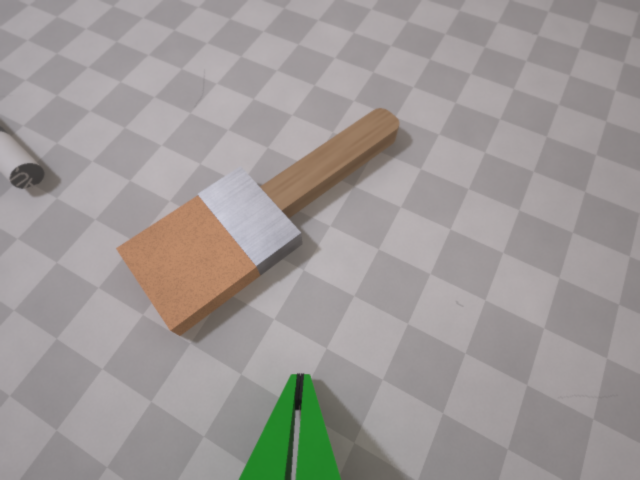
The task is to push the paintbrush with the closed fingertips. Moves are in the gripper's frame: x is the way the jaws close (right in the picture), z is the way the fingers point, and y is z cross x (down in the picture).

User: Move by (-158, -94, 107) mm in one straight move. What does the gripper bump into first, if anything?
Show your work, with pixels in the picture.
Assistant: Path of the gripper's tip: (300, 378) to (34, 120)
Height above the table: 4 mm to 4 mm
After 48 mm, a finger hits the paintbrush at (214, 300).
Answer: The paintbrush
